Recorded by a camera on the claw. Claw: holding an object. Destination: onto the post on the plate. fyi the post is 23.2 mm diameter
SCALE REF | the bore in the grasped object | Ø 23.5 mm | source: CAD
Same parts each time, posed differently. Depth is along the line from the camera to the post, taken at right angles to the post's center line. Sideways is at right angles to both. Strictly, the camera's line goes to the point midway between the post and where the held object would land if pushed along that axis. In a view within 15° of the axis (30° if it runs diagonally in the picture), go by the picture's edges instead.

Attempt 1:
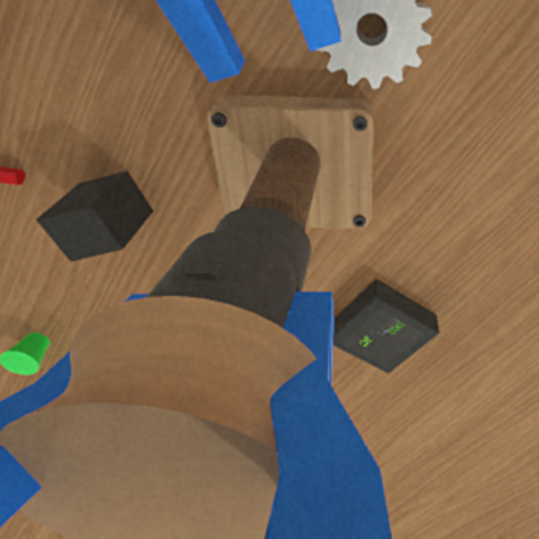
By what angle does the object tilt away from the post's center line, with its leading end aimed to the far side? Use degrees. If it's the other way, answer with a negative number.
-1

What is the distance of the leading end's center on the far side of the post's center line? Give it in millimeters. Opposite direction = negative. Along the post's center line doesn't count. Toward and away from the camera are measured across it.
-0.1

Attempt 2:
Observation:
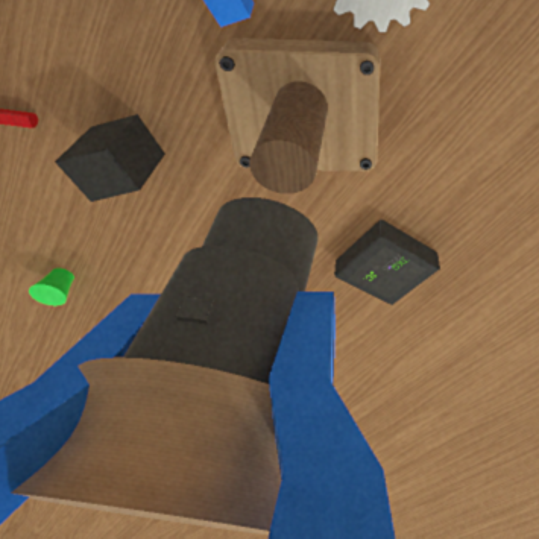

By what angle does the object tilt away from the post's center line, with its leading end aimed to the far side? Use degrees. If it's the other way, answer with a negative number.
-13

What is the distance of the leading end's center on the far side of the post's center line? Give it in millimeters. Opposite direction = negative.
1.7

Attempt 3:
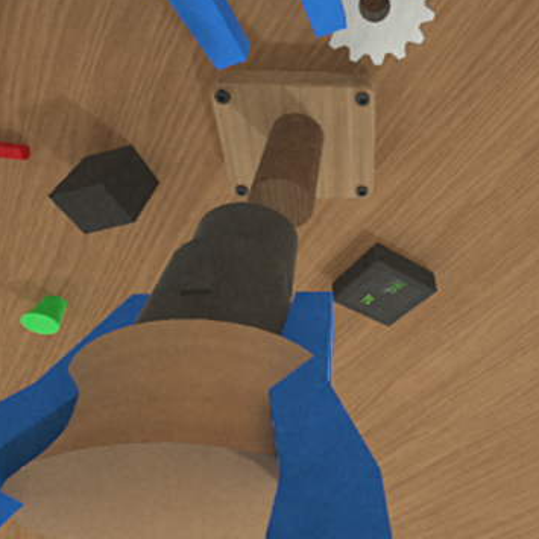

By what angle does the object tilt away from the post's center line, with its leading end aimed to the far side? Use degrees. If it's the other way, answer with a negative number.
1

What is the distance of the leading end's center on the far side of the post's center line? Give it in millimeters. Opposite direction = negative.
-0.7

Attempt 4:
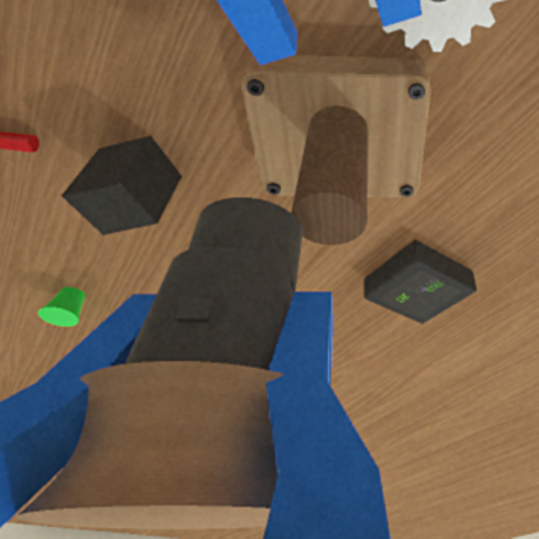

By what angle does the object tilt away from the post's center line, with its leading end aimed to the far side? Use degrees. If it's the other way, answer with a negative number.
-6

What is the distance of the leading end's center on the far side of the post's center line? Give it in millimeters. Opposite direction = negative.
7.2

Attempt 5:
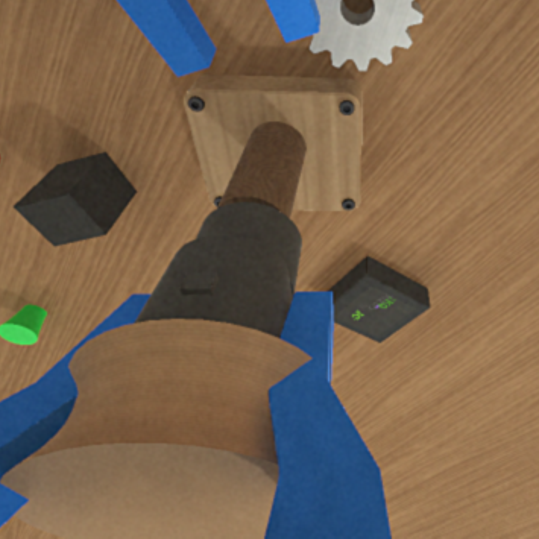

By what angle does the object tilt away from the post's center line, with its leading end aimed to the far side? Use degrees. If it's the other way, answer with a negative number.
1

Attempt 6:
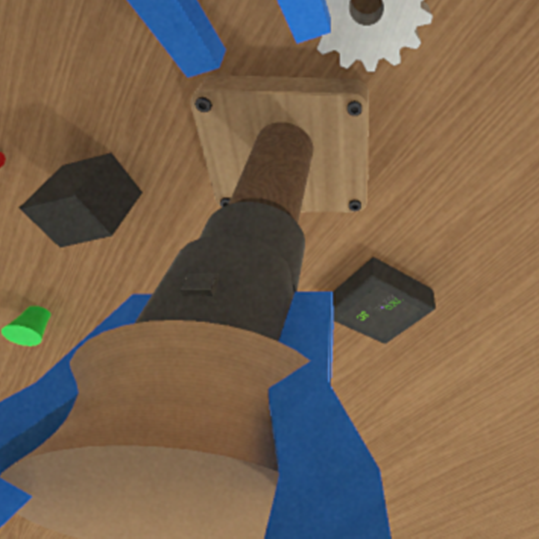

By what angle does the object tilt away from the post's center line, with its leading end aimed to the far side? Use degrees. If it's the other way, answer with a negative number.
0

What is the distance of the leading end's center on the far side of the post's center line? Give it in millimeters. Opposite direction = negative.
0.0

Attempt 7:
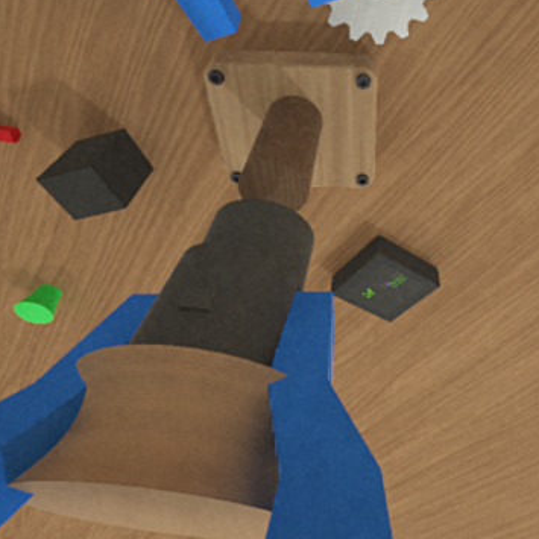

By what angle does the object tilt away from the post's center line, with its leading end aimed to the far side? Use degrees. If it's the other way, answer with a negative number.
-8

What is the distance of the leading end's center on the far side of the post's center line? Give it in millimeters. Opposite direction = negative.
3.0

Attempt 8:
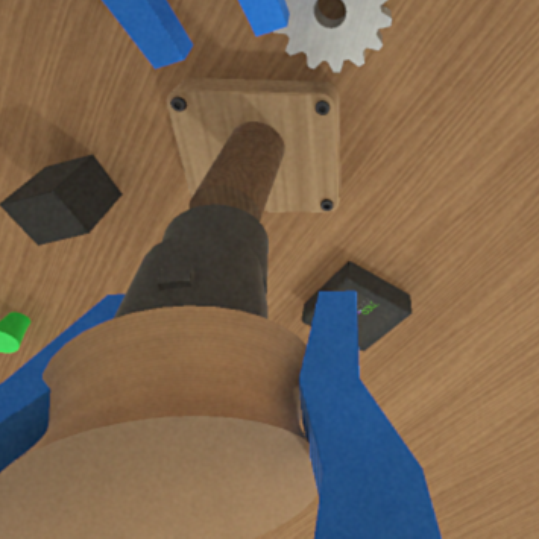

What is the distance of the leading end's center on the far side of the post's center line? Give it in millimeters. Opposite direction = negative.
0.4
